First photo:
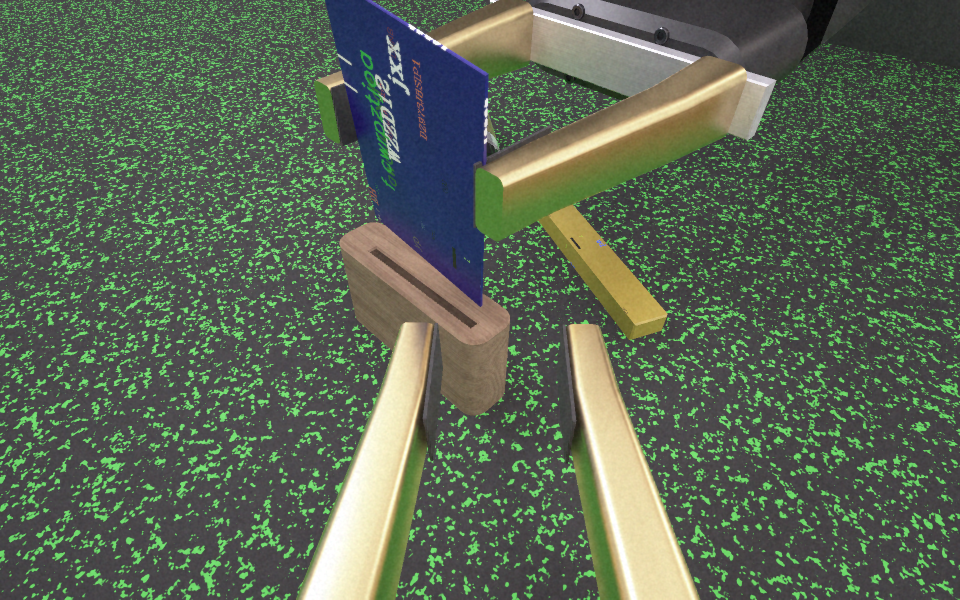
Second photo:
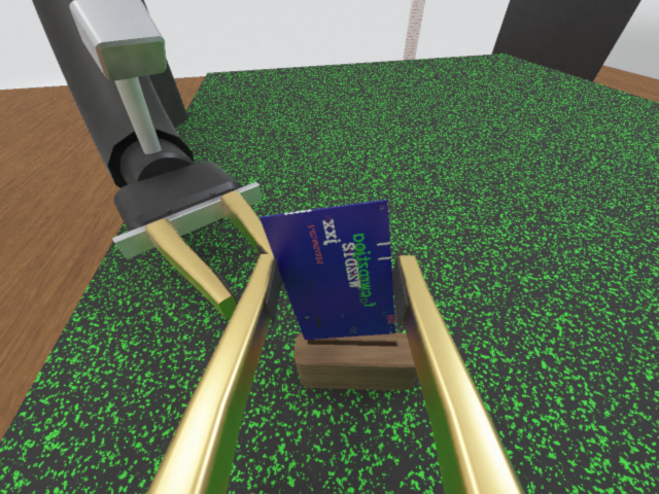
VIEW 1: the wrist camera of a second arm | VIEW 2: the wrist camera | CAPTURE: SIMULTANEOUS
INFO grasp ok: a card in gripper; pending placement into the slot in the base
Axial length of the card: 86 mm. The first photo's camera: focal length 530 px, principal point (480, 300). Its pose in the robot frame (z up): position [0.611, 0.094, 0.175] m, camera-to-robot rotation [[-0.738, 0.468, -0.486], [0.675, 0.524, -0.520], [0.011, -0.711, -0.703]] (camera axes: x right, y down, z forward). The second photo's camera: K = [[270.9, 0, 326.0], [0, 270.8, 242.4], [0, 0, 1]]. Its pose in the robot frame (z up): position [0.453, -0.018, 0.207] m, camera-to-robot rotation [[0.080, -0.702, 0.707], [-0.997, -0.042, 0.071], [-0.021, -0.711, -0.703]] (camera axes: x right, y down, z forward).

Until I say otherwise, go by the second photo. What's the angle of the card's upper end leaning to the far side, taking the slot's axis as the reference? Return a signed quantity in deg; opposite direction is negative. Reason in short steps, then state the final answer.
Tip at (348, 336)
50 mm back along its center line: (335, 273)
If it were straight, that would be at (352, 285)
The difference has a component of 12.2 px to the far side
At about 1.68 px/mm, that's 12.2 / 1.68 = 7.3 mm
Its upper end leans asin(7.3 / 50) = 8° that way, so its tip points to the near side
So: 8
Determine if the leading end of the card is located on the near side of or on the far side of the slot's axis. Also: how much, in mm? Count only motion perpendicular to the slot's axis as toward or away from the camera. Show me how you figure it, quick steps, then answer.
The second photo: tip at (348, 336), slot at (351, 342)
The first photo: tip at (426, 259), slot at (419, 284)
Let g be the gap along the axis, d the offset away from the second photo's camera, and s the offset to the right in the second photo
s ≈ -2.1 mm
In the second photo it looks 3.1 mm out along the axis: 0.43 g + 0.9 d + 0.01 s = 3.1
In the first photo it looks 8.3 mm out along the axis: 0.74 g - 0.34 d + 0.59 s = 8.3
Solving: g = 11.9 mm, d = -2.2 mm
So: Near side, 2.2 mm
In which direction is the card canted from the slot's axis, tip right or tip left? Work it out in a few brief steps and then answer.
Tip at (348, 336)
50 mm back along its center line: (335, 273)
If it were straight, that would be at (352, 285)
The difference has a component of 19.1 px left
At about 2.11 px/mm, that's 19.1 / 2.11 = 9.1 mm
Its upper end leans asin(9.1 / 50) = 10° that way, so its tip points right
So: Right
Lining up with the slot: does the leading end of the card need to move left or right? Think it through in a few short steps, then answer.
Tip at (348, 336), slot at (351, 342)
Gap along the axis ≈ 12.0 mm
Pushed straight in, it lands at (348, 345)
Its miss has a component of 3.5 px left
Scale that way ≈ 1.61 px/mm
Offset = 3.5 / 1.61 = 2.2 mm
So: Right
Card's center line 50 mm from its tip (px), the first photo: (412, 148)
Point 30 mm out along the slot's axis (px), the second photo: (354, 317)
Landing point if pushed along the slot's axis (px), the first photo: (428, 284)
